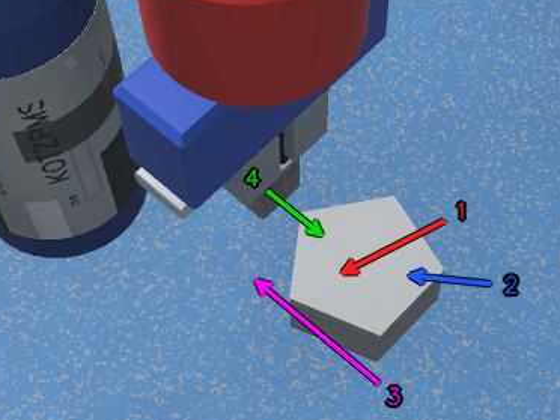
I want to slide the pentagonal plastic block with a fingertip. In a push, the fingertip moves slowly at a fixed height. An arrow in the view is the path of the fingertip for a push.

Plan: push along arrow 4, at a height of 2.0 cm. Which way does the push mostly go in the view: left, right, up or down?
right

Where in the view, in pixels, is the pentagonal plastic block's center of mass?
(360, 276)

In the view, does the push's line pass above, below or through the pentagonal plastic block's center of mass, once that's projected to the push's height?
Through it

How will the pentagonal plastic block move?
It slides along with almost no turn.
